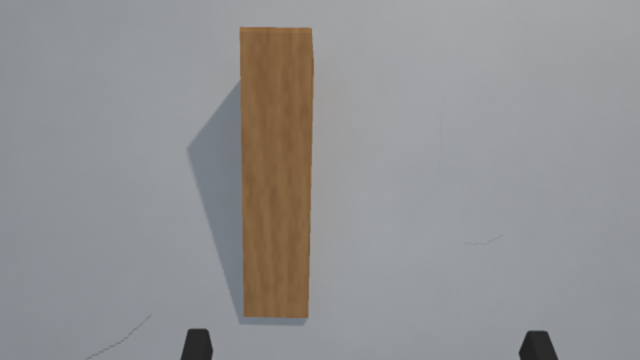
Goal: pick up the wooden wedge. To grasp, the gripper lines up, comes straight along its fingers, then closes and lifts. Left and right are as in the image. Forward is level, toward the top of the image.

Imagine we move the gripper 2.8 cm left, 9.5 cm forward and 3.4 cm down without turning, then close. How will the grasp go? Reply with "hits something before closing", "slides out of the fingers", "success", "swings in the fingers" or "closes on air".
closes on air

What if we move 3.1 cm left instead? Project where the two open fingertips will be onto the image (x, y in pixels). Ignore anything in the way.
[86, 339] and [394, 341]
